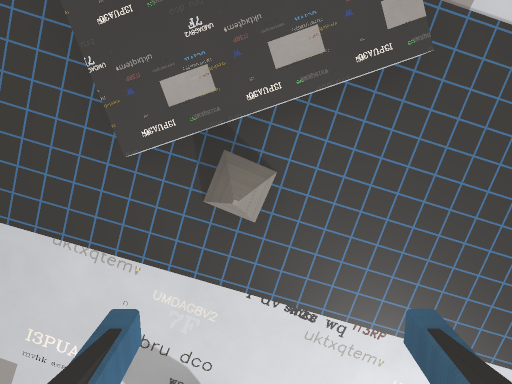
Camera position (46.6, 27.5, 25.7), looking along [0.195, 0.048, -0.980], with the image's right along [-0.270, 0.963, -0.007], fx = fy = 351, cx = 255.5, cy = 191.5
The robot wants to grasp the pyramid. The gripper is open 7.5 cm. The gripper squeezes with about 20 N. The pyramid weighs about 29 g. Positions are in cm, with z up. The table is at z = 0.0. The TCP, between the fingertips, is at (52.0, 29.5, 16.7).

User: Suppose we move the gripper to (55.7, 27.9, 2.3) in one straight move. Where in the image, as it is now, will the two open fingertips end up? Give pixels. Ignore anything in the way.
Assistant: (174, 249) and (280, 249)

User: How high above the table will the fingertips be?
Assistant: 2.3 cm

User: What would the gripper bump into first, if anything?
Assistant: Nothing

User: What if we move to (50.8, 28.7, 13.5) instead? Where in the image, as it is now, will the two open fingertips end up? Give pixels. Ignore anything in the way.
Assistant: (154, 240) and (359, 239)
